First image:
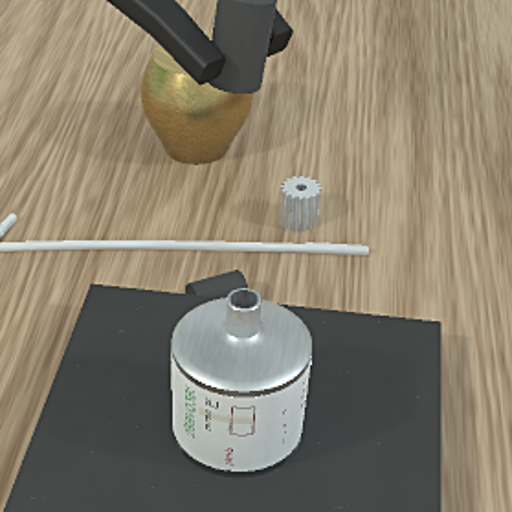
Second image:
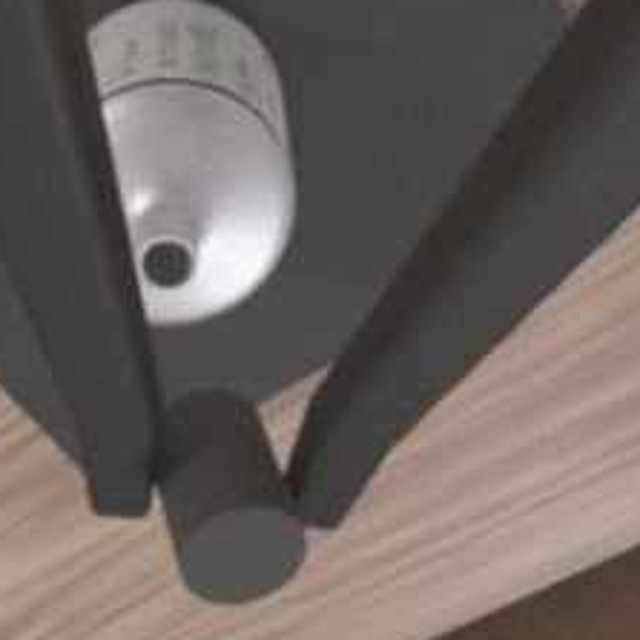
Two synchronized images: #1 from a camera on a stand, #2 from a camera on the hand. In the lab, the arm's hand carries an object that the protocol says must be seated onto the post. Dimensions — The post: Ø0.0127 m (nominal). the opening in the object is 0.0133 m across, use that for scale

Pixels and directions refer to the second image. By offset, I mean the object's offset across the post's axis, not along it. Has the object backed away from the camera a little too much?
No

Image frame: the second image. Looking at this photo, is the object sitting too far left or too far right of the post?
It's sitting too far right.

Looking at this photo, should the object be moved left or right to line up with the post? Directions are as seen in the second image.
It should be moved left.

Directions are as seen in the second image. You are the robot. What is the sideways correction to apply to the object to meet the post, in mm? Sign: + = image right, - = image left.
-6 mm

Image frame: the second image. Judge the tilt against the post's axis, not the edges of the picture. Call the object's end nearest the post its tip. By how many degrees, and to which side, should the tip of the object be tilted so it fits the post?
10° to the right
